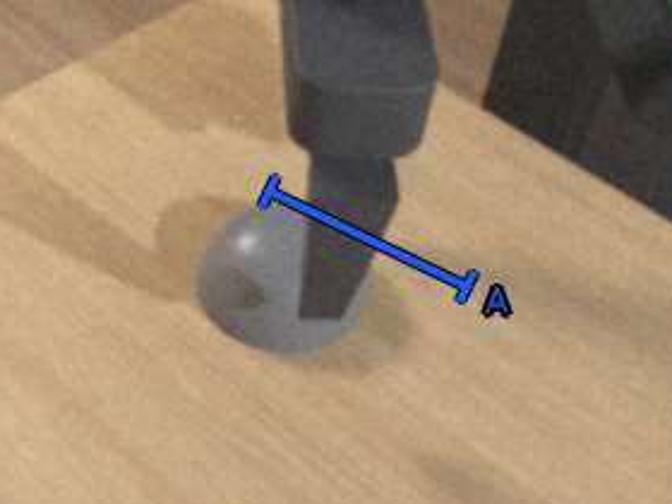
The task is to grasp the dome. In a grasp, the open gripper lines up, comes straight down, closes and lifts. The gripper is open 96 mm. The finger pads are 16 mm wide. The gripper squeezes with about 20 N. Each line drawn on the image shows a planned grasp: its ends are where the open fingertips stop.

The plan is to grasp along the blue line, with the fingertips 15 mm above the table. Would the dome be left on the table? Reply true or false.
true
